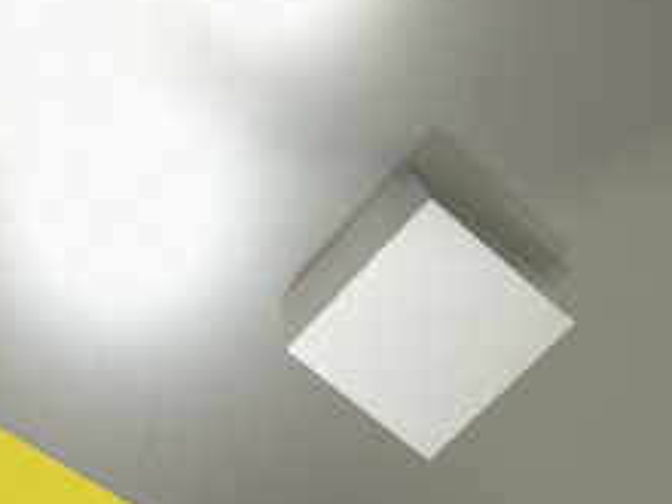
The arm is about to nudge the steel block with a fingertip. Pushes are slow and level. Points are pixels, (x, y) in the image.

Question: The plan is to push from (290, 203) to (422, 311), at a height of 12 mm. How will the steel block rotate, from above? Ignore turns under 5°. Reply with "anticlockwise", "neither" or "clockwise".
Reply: neither

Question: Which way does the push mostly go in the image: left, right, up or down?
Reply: right
